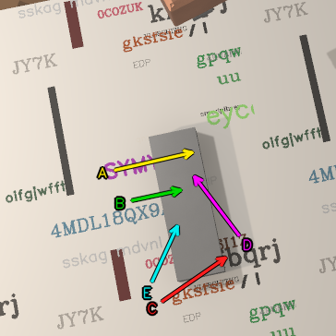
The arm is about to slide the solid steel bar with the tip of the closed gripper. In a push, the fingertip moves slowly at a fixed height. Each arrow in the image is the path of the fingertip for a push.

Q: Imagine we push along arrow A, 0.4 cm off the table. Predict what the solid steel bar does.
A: It slides, and turns clockwise by about 30° (seen from above).
